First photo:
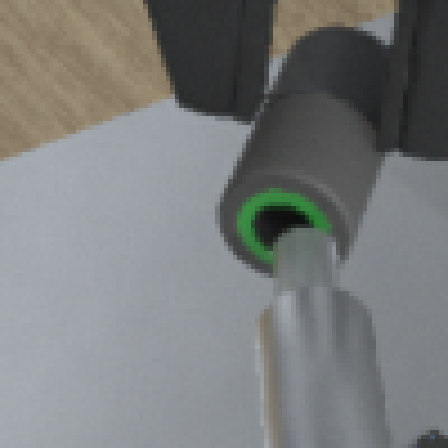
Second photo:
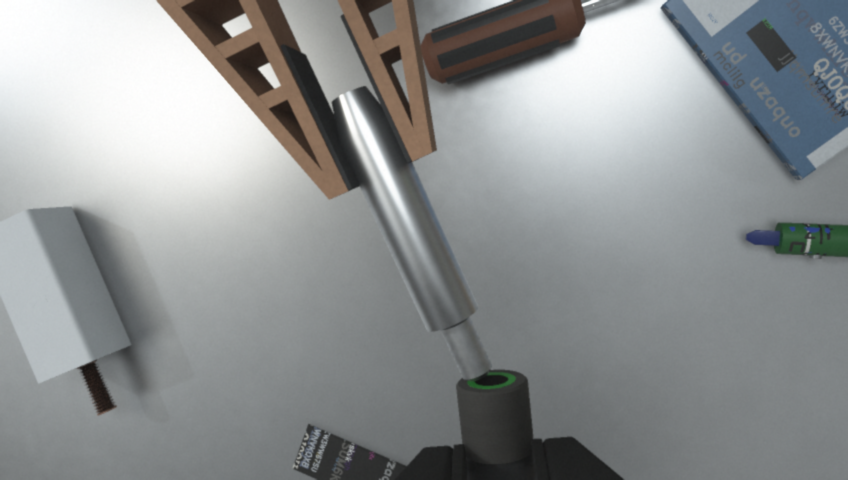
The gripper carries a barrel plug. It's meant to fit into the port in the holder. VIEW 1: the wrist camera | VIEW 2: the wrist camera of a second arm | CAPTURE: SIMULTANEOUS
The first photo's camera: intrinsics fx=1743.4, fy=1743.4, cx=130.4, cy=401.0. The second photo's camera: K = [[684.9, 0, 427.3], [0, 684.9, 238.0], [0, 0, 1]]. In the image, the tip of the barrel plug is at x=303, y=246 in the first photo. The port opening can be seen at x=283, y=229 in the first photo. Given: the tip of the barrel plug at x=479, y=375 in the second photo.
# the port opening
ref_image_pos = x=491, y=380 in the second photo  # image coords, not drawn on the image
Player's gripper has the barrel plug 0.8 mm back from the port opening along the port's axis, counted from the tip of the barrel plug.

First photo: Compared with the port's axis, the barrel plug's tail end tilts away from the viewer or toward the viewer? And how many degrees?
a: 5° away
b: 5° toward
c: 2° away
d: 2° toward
b
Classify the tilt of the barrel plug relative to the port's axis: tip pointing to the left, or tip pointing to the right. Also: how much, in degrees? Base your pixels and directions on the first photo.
Left, 17°
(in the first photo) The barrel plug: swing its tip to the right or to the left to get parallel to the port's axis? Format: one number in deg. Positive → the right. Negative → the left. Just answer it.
17
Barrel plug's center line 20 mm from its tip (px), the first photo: x=323, y=407
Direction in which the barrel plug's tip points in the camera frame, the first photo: [-0.01, -0.69, 0.72]
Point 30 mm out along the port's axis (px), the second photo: x=473, y=204
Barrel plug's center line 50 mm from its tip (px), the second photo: x=353, y=104
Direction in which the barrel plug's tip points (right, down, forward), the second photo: [0.42, 0.90, 0.11]
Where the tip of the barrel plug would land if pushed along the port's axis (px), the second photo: x=479, y=379
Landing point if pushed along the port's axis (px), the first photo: x=305, y=241
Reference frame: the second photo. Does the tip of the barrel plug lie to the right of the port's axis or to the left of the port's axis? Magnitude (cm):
Left, 0.20 cm
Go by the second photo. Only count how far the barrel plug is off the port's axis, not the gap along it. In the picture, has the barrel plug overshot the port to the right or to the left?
It has overshot to the left.
